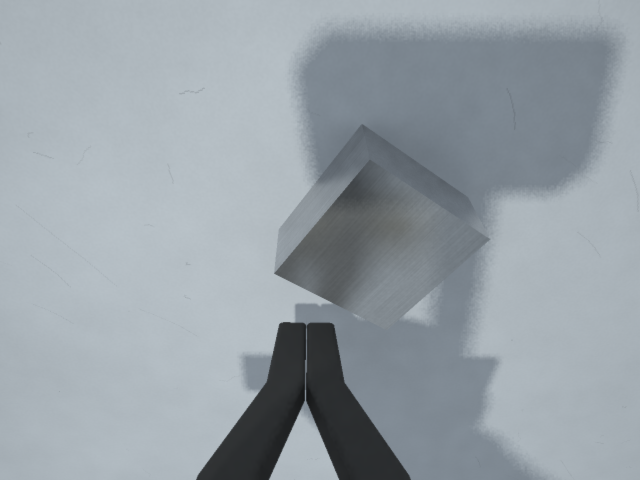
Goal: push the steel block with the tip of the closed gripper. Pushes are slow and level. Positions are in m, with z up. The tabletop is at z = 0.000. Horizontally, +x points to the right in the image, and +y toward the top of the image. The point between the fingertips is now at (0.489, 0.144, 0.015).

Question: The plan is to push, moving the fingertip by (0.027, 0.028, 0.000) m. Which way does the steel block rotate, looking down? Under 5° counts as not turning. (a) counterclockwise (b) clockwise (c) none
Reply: a
